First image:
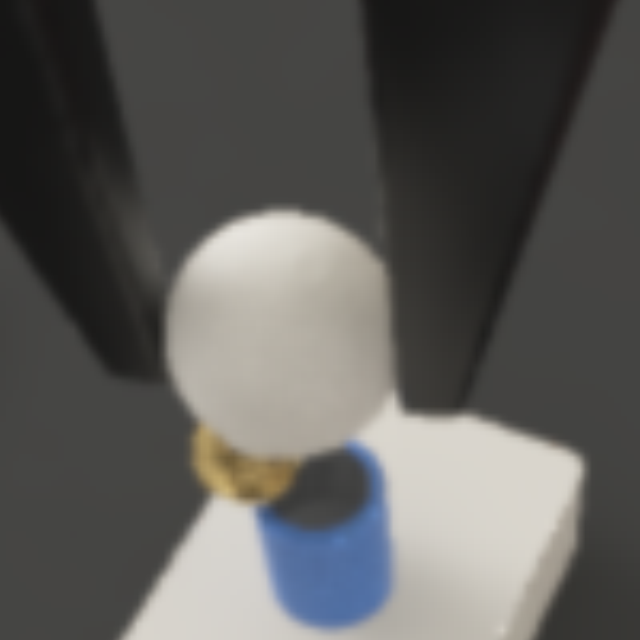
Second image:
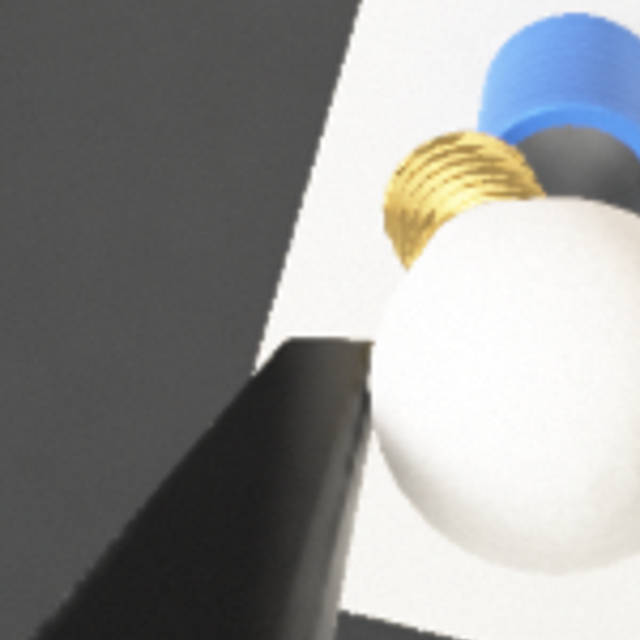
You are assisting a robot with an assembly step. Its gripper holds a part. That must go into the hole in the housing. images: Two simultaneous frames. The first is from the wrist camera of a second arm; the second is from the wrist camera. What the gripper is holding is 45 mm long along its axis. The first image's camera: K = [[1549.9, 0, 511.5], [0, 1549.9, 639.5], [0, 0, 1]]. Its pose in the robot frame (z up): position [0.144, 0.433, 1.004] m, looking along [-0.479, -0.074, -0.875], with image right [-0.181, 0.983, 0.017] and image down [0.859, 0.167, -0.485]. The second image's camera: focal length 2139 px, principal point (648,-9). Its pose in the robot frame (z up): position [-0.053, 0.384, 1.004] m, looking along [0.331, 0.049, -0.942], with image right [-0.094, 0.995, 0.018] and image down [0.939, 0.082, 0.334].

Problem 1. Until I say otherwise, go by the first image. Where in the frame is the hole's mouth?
(318,485)
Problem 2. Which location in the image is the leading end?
(243,461)
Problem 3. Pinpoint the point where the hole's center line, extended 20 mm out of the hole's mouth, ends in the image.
(303,394)
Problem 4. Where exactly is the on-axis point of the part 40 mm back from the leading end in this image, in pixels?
(302,294)
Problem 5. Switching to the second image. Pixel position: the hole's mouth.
(571,200)
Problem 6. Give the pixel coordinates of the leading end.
(455,196)
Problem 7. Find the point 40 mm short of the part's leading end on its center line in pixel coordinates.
(592,450)
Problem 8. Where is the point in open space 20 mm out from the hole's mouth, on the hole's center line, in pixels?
(567,305)
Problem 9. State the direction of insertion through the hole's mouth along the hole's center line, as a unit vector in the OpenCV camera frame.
[-0.02, -0.33, 0.94]
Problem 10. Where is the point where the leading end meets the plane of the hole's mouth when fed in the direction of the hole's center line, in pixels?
(457,186)
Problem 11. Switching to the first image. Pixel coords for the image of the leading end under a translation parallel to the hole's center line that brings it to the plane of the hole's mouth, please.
(245,470)
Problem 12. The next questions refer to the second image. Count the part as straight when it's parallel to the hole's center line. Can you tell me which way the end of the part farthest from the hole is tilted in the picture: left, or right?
Right
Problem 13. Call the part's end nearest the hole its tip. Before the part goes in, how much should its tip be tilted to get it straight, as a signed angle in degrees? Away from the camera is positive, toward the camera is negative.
+2°
